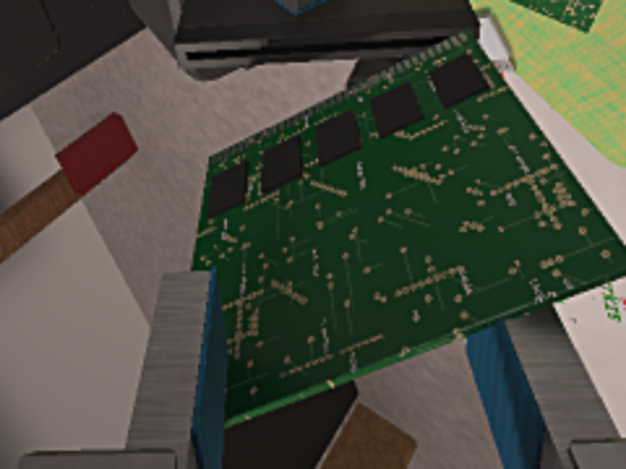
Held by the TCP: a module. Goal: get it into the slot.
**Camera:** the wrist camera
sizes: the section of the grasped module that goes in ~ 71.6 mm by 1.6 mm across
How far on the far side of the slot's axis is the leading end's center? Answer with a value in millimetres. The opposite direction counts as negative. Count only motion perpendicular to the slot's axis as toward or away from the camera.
4.8
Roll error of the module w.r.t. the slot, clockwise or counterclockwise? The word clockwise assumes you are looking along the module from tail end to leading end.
Counterclockwise
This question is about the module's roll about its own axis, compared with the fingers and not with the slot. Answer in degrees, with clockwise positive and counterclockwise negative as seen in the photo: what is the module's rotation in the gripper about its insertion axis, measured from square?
-26.7°
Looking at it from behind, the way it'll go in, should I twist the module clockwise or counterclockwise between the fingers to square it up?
clockwise
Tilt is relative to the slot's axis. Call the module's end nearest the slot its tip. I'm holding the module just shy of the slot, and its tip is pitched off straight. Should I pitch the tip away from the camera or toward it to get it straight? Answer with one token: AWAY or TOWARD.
TOWARD
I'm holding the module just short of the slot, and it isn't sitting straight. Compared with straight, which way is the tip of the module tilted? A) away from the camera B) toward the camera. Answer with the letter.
A
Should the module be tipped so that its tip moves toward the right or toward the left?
Its tip should move toward the right.
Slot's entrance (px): [324, 48]
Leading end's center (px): [333, 98]
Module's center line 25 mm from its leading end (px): [346, 168]
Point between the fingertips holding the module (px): [344, 310]
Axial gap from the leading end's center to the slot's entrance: 13.2 mm
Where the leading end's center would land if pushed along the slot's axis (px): [329, 62]
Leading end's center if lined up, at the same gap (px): [327, 83]
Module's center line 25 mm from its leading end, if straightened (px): [342, 185]
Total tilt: 10.5°
